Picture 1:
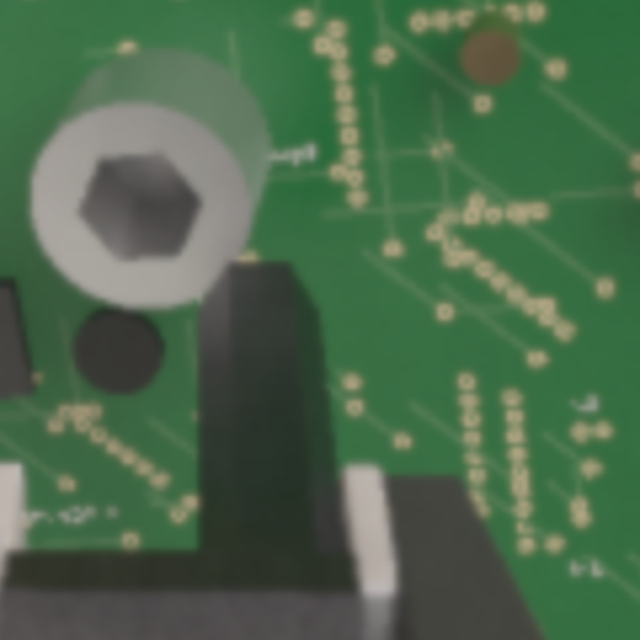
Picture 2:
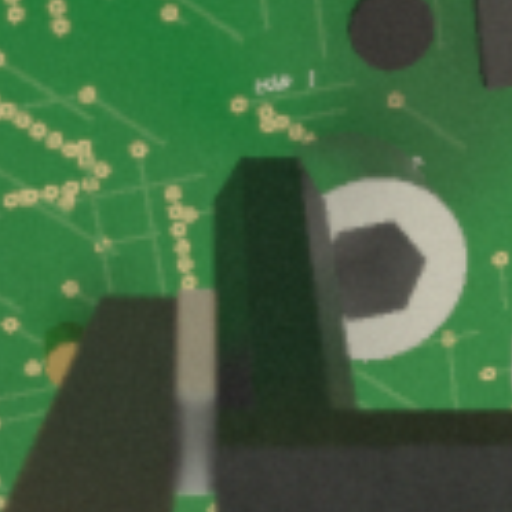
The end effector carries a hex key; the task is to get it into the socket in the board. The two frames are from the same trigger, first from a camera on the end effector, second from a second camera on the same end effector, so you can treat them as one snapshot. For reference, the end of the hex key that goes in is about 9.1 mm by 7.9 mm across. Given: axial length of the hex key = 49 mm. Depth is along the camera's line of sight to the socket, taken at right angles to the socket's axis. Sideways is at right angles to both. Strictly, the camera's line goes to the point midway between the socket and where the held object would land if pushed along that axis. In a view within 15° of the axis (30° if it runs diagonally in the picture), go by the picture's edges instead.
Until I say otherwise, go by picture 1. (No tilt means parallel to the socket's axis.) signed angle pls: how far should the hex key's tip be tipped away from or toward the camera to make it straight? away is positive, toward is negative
-4°
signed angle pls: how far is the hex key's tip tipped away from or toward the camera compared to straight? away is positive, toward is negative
+4°
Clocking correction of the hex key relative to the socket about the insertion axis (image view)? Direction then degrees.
CCW 9 deg
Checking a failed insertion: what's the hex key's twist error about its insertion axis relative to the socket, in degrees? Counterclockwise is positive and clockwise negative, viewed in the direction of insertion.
-9°
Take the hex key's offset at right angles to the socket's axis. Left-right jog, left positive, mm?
11 mm
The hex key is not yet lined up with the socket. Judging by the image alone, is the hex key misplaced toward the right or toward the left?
Toward the right
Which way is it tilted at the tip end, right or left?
left
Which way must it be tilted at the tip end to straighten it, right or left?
right
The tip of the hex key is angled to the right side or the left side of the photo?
It is angled to the left side.
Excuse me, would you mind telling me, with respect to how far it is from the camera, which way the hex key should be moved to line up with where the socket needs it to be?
Nearer the camera
